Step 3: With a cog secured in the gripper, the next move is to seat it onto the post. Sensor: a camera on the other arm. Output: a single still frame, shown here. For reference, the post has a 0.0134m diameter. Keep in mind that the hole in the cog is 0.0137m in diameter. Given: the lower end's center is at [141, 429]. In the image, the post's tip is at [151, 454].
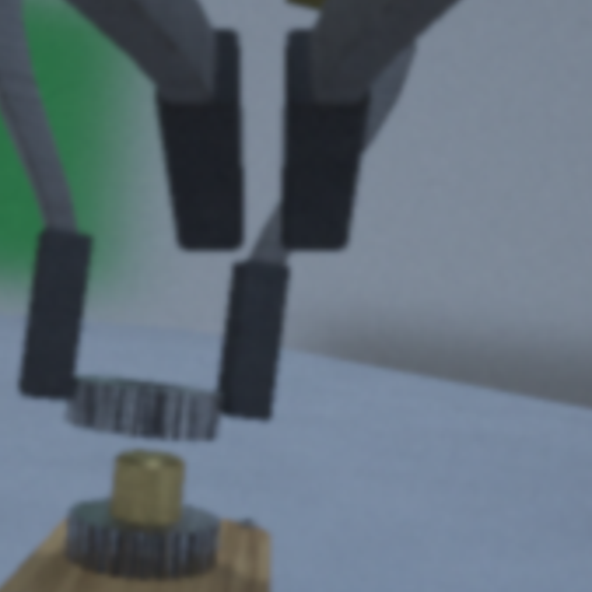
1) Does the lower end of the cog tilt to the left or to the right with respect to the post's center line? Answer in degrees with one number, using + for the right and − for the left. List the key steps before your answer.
Lower end at [141, 429]
10 mm back along its center line: [149, 375]
If it were straight, that would be at [147, 374]
The difference has a component of 1.8 px to the right
At about 5.52 px/mm, that's 1.8 / 5.52 = 0.3 mm
Its top leans asin(0.3 / 10) = 2° that way, so its lower end points to the left
Answer: -2

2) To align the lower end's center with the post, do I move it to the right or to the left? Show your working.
Lower end at [141, 429], post at [151, 454]
Gap along the axis ≈ 4.7 mm
Pushed straight on, it lands at [139, 455]
Its miss has a component of 11.7 px to the left
Scale that way ≈ 5.48 px/mm
Offset = 11.7 / 5.48 = 2.1 mm
Answer: Right

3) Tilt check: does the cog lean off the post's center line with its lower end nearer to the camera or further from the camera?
Nearer

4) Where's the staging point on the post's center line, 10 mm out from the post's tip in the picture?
[156, 400]
